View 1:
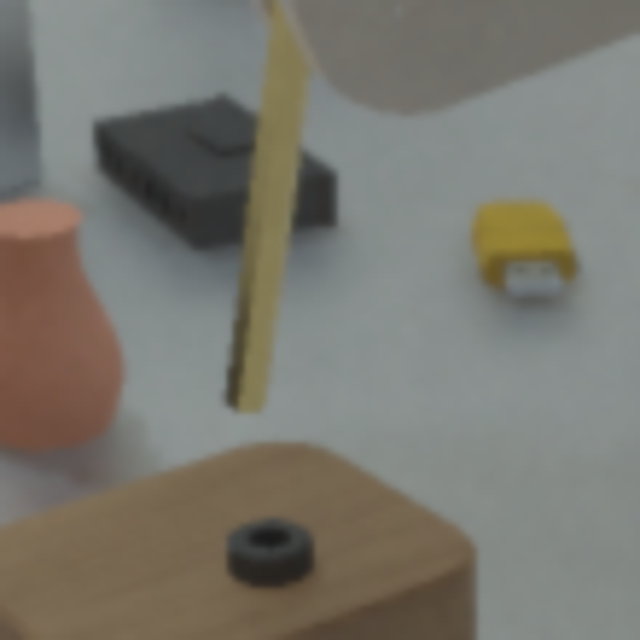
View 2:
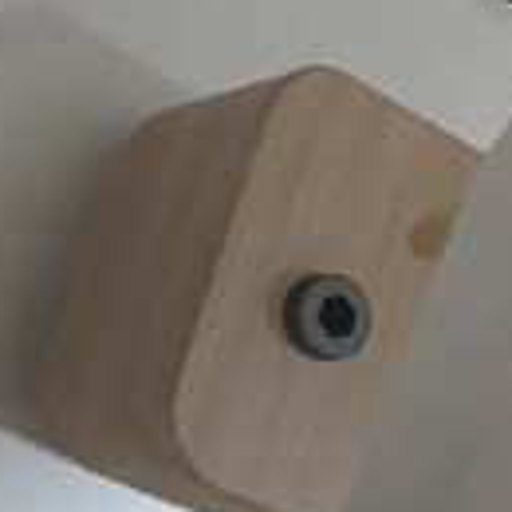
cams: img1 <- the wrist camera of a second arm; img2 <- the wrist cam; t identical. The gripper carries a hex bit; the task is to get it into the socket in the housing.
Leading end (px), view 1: (245, 404)
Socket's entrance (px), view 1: (269, 537)
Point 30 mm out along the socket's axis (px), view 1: (257, 254)
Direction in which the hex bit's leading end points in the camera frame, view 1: [-0.17, 0.79, 0.59]
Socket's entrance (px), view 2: (337, 316)
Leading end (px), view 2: (426, 241)
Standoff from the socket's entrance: 17 mm
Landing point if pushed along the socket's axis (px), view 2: (316, 254)
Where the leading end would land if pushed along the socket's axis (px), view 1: (252, 567)
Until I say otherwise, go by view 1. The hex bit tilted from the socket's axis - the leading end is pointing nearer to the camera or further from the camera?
Further
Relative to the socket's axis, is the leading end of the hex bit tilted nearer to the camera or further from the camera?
Further
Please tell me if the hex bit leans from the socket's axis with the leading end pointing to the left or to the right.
Left
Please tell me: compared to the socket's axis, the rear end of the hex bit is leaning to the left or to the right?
Right
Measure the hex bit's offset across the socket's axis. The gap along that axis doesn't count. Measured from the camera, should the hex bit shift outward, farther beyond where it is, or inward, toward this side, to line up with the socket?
Outward
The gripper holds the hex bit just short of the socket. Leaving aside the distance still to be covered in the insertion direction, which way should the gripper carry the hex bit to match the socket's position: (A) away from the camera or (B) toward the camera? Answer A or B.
A
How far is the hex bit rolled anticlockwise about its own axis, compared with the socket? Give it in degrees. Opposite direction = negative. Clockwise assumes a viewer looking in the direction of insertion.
-24
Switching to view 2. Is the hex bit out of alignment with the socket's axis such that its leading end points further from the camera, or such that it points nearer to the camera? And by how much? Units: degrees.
Can't tell exactly from this view: somewhere between 1° nearer and 36° further. I'd look again from closer, or from another side.
